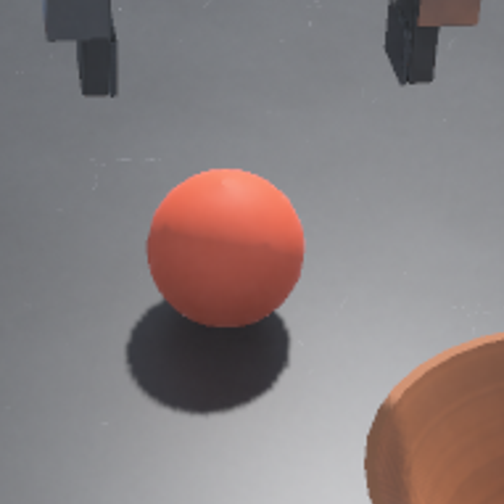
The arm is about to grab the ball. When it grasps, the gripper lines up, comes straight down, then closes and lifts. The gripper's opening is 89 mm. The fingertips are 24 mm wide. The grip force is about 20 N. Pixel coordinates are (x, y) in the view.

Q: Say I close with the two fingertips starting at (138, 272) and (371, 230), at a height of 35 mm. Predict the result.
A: It's held firmly, and lifts cleanly.
